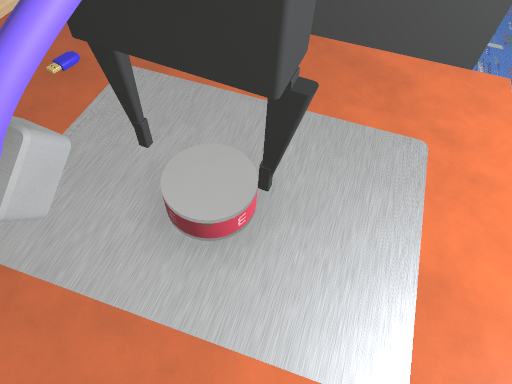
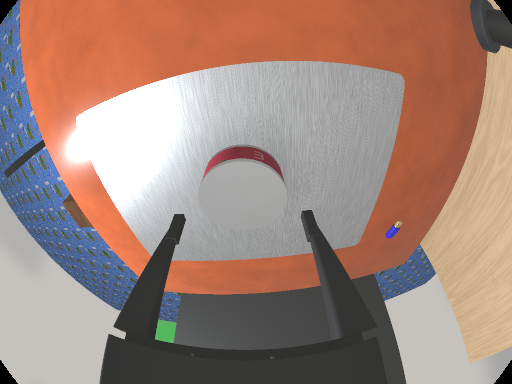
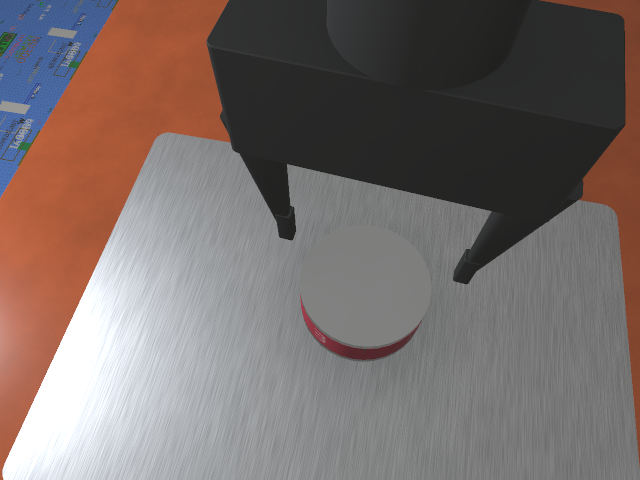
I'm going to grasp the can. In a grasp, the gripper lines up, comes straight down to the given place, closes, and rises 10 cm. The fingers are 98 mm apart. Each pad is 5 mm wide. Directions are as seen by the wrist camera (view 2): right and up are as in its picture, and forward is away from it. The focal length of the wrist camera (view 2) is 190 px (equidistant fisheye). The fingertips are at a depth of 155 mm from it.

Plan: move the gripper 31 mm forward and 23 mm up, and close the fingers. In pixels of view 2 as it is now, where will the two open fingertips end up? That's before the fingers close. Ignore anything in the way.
(195, 189) and (293, 186)

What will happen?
It's held firmly, and lifts cleanly.
